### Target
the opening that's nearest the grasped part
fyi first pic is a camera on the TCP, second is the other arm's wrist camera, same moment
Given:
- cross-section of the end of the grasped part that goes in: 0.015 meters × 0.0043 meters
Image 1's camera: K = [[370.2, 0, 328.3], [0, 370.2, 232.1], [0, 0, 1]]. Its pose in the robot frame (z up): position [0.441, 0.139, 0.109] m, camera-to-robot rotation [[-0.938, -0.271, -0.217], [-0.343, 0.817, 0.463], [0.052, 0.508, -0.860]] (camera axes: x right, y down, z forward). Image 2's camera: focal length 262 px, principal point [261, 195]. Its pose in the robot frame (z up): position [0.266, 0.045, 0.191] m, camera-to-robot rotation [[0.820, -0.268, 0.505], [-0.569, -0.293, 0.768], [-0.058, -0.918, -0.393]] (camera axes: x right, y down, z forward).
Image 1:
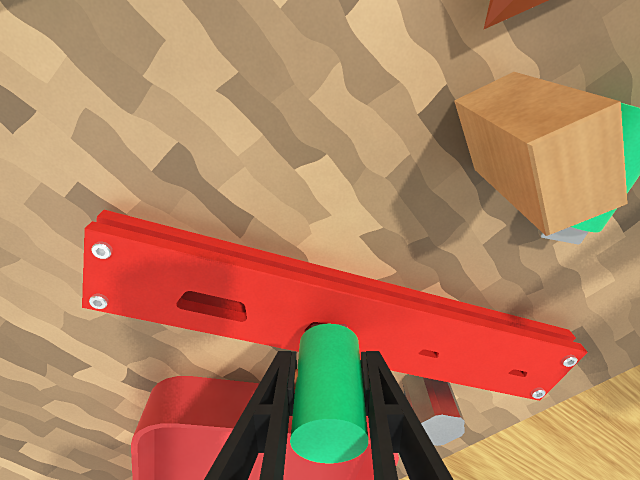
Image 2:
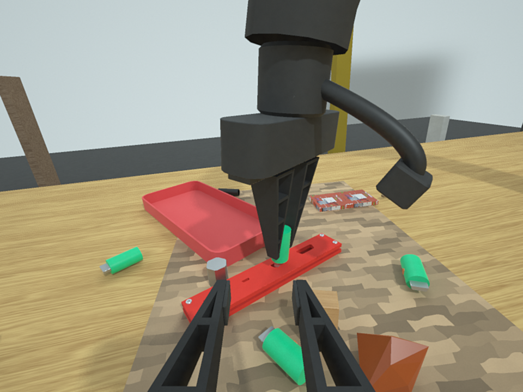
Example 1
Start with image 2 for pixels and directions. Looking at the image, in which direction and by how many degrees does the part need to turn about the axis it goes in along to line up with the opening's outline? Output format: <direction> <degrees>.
clockwise 19.4
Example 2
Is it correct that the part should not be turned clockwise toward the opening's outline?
No
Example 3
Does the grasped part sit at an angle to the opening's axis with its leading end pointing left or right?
left
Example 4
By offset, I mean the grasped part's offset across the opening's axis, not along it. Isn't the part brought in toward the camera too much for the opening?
Yes
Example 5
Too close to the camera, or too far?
Too close.
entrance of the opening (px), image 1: [328, 331]
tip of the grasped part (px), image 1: [329, 328]
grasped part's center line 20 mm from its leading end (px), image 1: [329, 372]
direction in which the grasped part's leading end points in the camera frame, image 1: [0.00, -0.44, 0.90]
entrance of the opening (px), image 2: [278, 263]
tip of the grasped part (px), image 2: [279, 263]
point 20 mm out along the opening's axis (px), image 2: [277, 247]
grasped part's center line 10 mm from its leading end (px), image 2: [280, 256]
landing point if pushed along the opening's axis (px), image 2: [279, 264]
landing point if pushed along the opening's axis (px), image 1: [329, 327]
